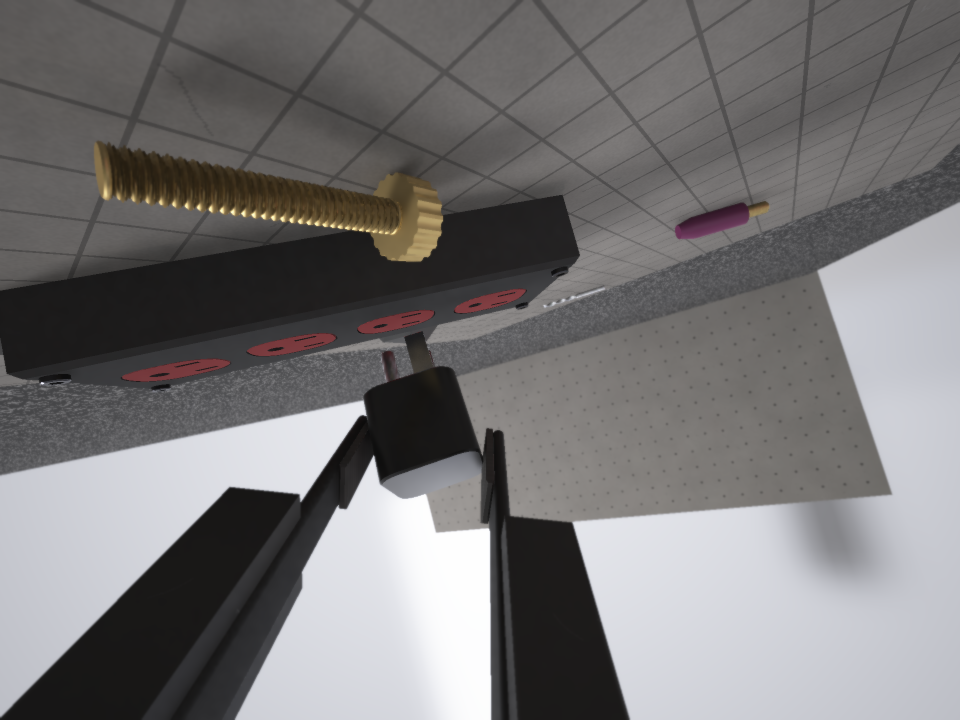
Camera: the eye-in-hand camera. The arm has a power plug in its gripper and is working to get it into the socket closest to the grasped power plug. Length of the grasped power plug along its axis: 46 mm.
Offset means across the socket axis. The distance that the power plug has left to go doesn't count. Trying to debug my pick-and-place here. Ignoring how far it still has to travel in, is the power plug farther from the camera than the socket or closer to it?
Closer

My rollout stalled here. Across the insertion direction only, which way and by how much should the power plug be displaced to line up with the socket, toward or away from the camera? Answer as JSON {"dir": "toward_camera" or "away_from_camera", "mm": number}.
{"dir": "away_from_camera", "mm": 5.4}

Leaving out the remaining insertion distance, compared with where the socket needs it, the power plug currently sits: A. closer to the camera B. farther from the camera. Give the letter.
A

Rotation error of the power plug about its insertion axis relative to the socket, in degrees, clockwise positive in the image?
-8

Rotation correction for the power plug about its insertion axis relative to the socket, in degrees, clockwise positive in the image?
+8

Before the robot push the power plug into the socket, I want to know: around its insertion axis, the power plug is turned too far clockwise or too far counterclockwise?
Too far counterclockwise

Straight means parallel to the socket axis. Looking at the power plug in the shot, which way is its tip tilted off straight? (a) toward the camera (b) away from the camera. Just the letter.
b

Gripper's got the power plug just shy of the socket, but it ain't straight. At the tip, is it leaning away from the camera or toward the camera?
Away
